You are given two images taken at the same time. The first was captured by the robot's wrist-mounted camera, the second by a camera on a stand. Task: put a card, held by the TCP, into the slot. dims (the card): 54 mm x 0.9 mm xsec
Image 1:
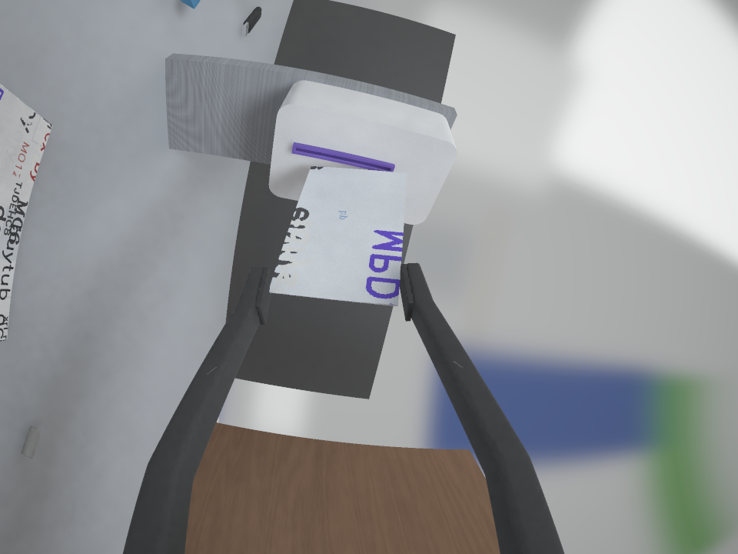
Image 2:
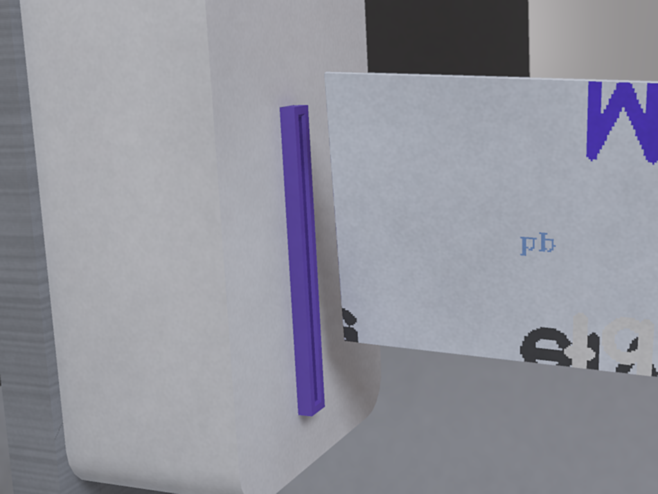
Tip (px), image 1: (358, 169)
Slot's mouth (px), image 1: (343, 159)
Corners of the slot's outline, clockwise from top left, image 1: (296, 148), (389, 168), (388, 171), (296, 151)
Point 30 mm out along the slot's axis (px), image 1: (338, 190)
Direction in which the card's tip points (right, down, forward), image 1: [0.11, -0.80, 0.59]
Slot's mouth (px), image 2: (310, 262)
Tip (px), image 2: (335, 213)
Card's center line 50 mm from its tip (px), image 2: (609, 233)
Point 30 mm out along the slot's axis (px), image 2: (461, 269)
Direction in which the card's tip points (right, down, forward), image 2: [-0.94, -0.08, 0.33]
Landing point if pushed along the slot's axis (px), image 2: (309, 213)
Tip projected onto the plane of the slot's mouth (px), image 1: (359, 164)
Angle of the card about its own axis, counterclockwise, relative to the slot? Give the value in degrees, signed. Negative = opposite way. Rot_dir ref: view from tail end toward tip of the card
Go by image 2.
13.4
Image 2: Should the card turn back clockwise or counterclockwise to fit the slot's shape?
clockwise
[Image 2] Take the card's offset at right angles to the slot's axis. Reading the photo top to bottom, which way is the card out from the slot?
Toward the top
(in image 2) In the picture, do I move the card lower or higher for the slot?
Move it lower in the picture.
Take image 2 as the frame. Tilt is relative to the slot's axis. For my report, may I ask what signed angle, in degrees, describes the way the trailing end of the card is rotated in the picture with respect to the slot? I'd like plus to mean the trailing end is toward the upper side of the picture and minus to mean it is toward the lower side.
-2.8°
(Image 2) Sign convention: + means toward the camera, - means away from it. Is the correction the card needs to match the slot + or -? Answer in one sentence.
The correction is -.
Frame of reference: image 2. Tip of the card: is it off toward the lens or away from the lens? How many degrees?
Toward the lens, 5.3°
